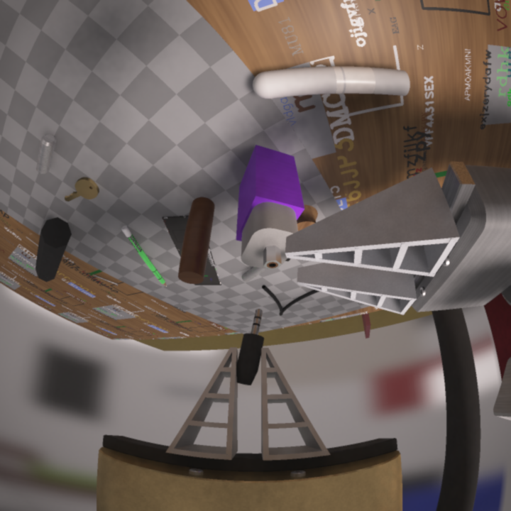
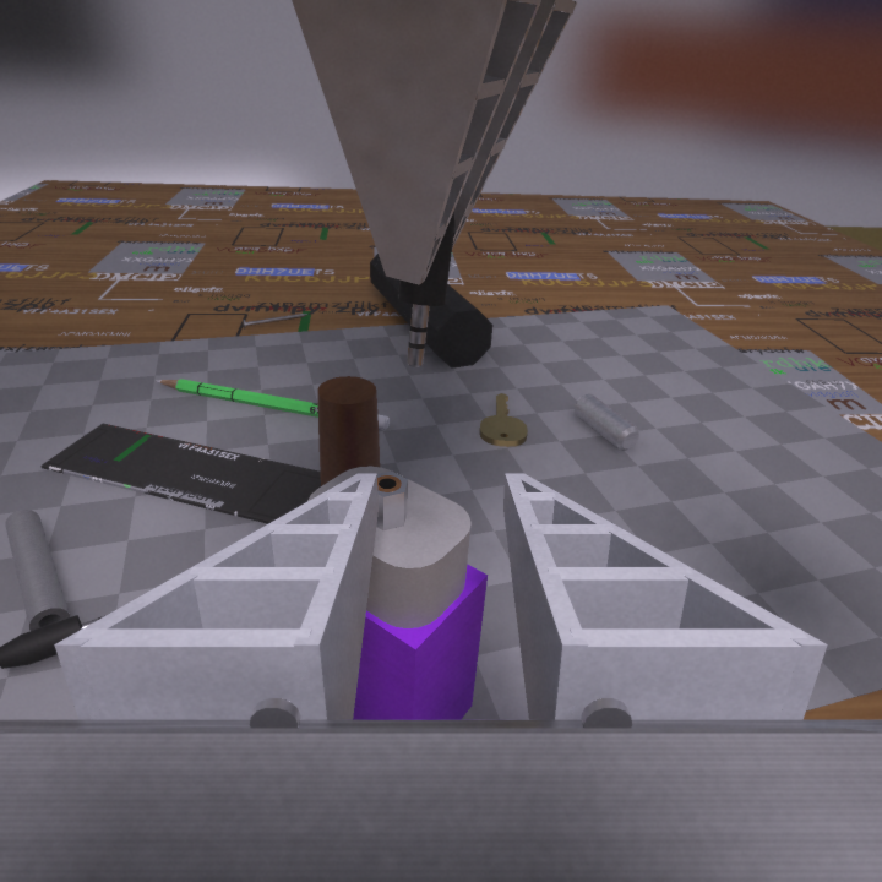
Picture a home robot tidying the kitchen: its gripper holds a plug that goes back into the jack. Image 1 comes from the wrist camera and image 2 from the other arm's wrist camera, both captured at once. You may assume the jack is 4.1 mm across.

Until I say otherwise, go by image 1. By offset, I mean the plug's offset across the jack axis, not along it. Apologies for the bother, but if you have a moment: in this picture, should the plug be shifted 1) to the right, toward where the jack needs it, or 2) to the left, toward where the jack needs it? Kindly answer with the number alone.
1

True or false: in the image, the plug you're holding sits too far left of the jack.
True

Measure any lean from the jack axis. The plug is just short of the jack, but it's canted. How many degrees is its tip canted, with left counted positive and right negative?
-11°

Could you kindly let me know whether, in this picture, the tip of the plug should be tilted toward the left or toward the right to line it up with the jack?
The tip should be tilted toward the left.

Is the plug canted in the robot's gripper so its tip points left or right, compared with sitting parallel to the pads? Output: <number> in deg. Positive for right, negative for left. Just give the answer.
11

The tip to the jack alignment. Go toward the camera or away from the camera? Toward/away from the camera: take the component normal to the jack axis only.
away

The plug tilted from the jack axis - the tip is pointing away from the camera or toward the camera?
away
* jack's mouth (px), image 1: [272, 265]
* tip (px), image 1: [259, 309]
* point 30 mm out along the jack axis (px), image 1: [274, 316]
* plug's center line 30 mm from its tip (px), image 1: [246, 369]
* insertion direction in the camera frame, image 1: [0.00, -0.83, 0.56]
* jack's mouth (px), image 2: [387, 483]
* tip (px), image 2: [414, 365]
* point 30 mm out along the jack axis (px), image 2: [387, 366]
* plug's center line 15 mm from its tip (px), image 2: [422, 295]
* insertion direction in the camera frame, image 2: [-0.05, 0.84, 0.55]
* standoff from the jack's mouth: 27.4 mm
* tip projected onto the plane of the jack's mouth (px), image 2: [411, 469]
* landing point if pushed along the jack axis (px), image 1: [259, 262]

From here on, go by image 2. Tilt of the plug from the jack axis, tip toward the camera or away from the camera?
toward

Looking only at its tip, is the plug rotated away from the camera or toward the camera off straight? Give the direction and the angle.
Toward the camera, 10°

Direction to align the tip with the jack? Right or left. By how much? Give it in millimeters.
left, 5.6 mm

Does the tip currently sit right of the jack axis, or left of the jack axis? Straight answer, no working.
right

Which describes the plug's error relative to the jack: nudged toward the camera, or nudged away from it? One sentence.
It's nudged away from the camera.

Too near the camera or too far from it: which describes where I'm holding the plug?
Too far from it.
